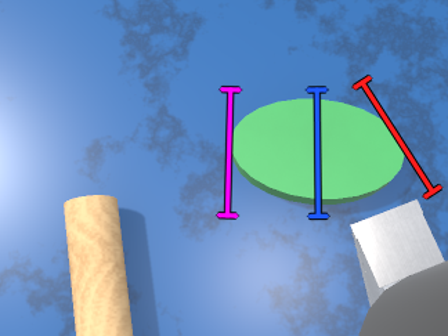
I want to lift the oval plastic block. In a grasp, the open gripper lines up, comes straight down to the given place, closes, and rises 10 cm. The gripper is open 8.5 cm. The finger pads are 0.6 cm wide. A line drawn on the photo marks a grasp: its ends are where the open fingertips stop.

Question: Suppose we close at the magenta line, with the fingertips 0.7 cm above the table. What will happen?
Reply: A finger catches its edge, and pushes it aside.
